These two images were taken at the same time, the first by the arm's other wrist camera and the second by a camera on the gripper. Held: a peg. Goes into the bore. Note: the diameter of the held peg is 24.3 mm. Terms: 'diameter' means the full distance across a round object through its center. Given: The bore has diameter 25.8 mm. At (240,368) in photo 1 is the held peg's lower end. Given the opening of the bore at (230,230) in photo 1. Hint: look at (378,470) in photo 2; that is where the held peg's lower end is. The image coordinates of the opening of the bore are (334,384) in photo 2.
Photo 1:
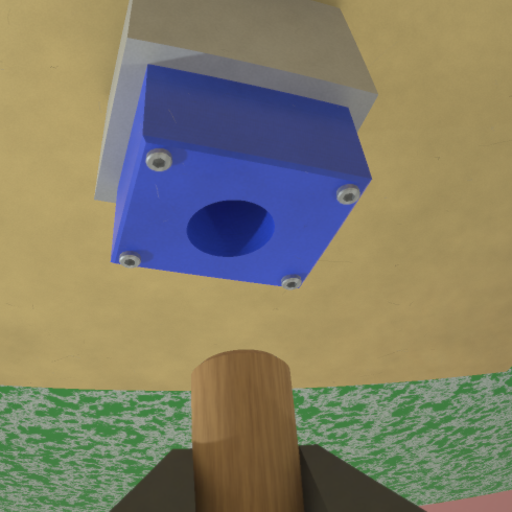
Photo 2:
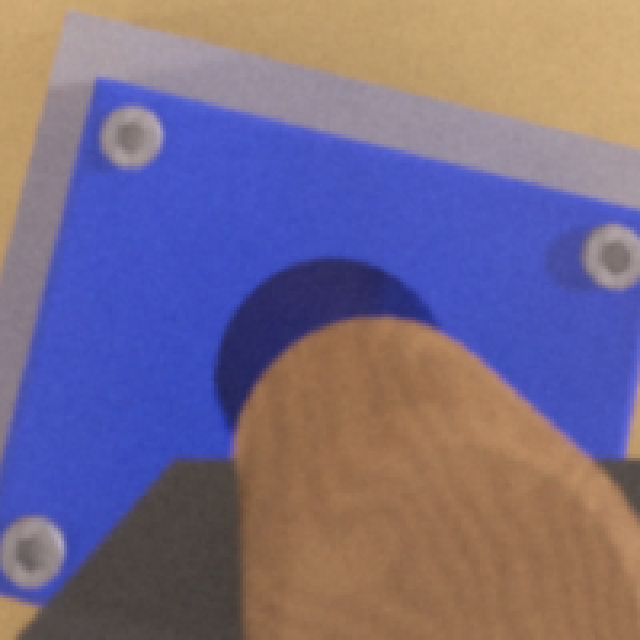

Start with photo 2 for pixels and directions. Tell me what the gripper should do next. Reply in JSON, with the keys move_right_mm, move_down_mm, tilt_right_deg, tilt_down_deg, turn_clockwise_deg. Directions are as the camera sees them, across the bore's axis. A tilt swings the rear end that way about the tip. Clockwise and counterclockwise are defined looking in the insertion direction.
{"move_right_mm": -0.1, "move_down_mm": -0.3, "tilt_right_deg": 0, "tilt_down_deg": 0, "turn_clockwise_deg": 0}
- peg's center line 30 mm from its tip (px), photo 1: (247,486)
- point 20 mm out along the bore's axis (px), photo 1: (234,286)
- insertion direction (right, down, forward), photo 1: [0.00, -0.74, 0.67]
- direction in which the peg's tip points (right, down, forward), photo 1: [0.00, -0.74, 0.67]
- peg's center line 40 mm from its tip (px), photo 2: (443,602)
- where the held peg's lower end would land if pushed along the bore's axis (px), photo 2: (335,387)
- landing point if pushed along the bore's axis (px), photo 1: (230,229)
